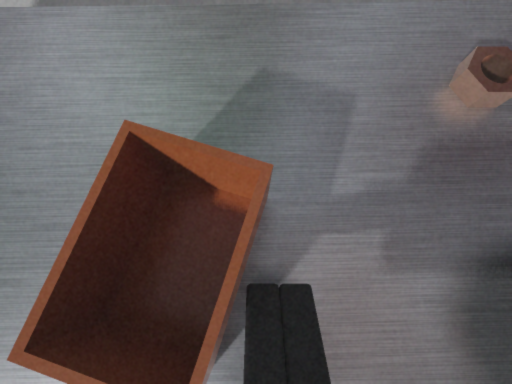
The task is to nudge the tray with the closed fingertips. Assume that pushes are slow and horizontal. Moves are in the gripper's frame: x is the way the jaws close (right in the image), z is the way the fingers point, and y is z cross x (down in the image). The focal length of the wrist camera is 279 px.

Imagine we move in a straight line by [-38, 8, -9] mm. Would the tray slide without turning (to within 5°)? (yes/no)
no
